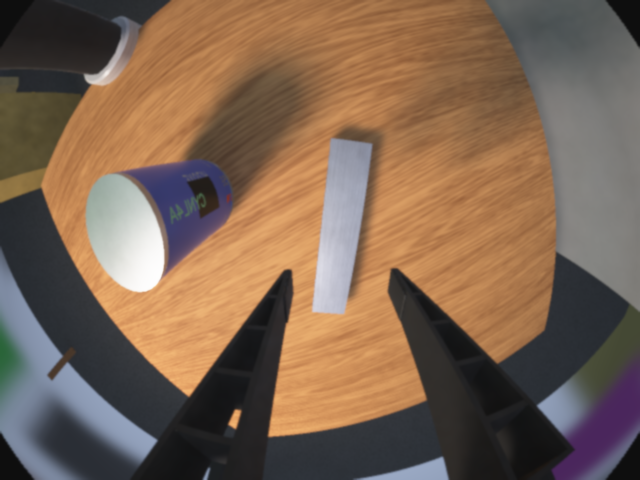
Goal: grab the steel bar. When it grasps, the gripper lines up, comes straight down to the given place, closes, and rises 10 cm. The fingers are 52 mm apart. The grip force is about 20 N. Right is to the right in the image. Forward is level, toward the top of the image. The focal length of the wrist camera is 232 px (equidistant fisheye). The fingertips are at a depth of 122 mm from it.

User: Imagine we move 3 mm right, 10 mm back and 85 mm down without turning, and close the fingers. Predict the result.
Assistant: It's held firmly, and lifts cleanly.

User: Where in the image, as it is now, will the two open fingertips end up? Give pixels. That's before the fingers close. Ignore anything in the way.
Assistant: [308, 241] and [366, 241]

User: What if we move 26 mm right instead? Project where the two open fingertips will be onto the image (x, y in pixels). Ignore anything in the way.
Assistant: [341, 281] and [430, 278]

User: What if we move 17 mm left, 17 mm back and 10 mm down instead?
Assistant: [269, 296] and [354, 296]
